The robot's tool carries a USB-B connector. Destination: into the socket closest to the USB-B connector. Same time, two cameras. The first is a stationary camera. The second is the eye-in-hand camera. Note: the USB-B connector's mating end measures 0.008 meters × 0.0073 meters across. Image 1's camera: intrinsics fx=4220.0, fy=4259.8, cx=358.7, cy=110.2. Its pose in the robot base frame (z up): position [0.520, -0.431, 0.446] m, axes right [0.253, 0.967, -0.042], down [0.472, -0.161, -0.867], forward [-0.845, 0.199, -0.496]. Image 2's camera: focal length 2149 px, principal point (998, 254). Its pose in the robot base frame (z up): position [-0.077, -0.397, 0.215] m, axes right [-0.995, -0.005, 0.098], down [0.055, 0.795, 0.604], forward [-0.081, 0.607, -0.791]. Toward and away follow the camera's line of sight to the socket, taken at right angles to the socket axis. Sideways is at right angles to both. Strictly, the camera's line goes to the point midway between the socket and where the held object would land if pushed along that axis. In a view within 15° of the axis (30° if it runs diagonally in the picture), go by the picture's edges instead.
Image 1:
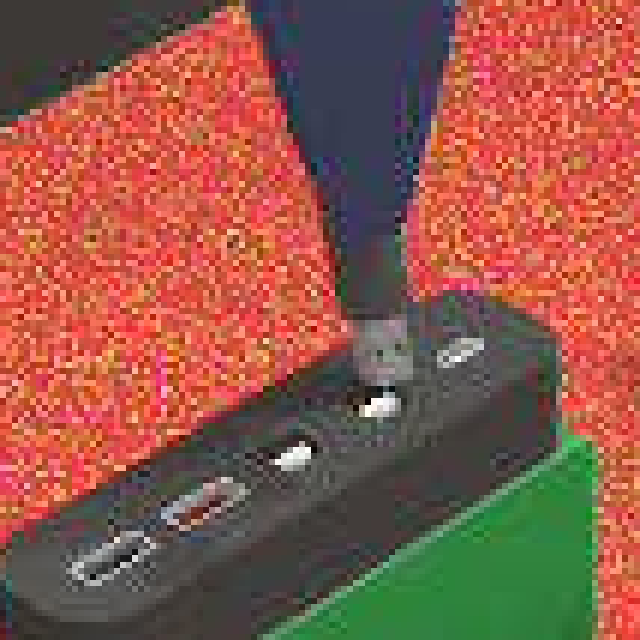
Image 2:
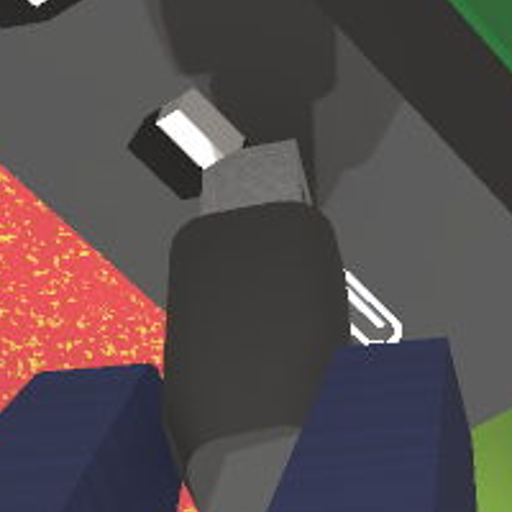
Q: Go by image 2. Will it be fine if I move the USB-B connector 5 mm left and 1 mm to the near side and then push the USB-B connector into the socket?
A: No. Tilt the USB-B connector's back end 7.5° left and 10.2° to the far side, pivoting on its tip. Twist it 28.0° counterclockwise, as seen from its back end. Then make that move, and slide it straight in.
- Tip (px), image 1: (389, 375)
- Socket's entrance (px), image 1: (377, 400)
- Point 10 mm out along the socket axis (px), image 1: (374, 347)
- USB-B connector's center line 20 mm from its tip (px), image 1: (366, 262)
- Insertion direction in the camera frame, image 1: [0.04, 0.87, 0.50]
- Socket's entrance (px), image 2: (194, 150)
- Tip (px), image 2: (259, 190)
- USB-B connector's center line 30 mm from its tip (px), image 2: (261, 400)
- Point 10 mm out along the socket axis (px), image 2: (167, 226)
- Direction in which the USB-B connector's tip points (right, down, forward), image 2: [-0.29, -0.50, 0.82]
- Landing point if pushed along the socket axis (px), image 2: (261, 181)
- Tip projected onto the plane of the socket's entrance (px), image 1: (389, 382)
